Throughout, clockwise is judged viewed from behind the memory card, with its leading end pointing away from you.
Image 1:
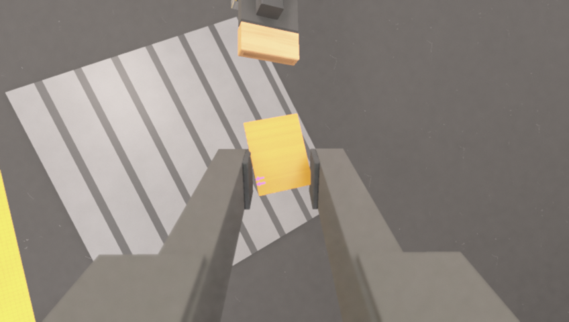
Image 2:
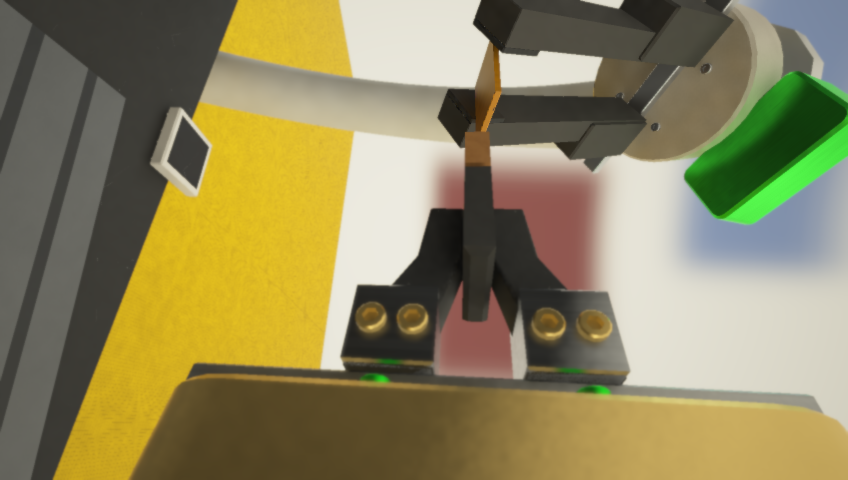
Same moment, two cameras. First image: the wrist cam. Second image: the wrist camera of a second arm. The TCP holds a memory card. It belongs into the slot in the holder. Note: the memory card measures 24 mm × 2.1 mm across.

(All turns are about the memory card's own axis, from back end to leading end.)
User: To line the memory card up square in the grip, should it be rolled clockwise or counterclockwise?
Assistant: counterclockwise
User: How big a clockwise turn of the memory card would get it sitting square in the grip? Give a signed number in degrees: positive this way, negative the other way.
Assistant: -8
